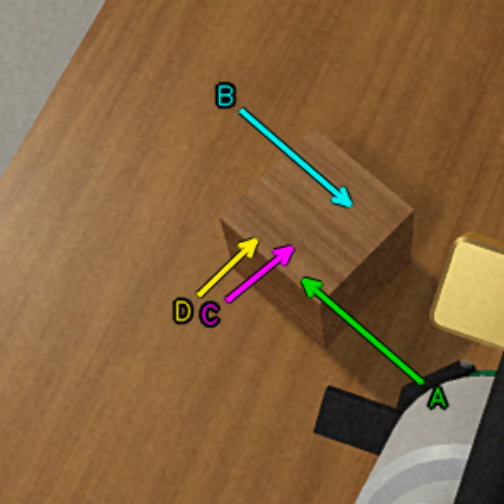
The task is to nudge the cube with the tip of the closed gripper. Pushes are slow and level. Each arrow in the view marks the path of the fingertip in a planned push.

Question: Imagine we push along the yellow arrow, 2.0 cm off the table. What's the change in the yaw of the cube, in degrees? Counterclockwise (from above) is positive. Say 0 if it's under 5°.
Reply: -19
